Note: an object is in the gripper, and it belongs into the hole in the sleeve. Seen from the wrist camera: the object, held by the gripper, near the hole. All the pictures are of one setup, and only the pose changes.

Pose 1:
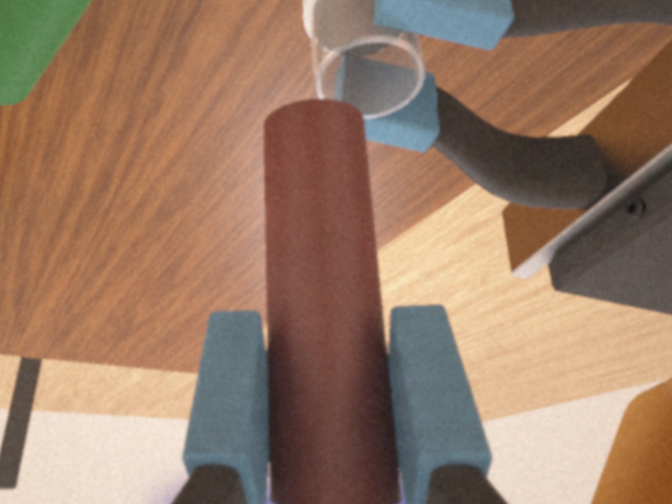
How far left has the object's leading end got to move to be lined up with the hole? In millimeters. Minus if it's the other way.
-11
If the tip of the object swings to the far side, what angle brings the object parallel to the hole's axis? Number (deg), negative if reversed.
12.8
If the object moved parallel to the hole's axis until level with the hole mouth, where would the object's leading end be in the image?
(311,85)
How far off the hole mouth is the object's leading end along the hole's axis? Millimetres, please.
11 mm

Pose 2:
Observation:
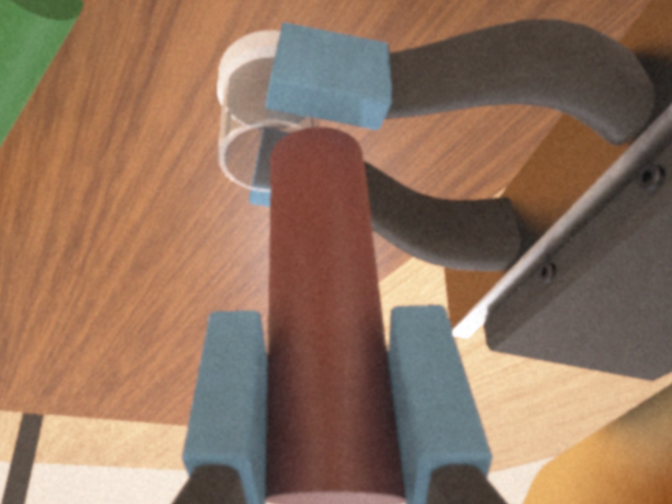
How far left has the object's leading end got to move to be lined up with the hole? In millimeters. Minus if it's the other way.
10
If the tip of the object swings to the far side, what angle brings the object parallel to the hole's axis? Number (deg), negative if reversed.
1.9
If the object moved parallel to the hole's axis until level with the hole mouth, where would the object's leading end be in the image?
(316,157)
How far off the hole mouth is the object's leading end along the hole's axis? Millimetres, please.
0 mm

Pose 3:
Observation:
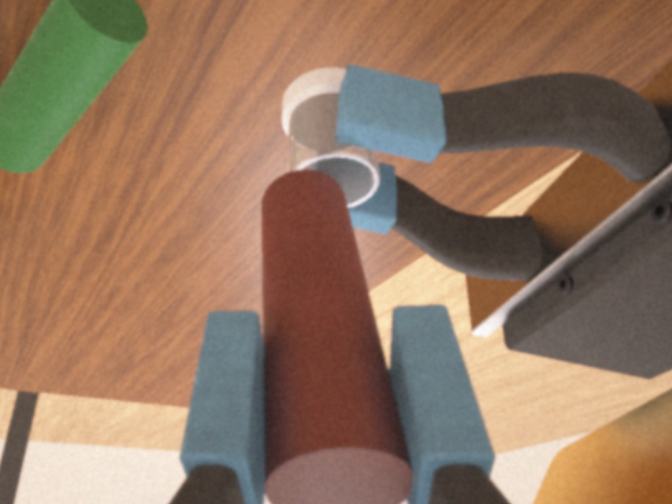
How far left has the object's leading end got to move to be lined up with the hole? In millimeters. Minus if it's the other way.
-7
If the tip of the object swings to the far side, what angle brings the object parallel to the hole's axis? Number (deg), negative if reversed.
-17.7
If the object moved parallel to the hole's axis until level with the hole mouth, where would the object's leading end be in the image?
(302,174)
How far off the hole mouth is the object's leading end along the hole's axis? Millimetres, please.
9 mm
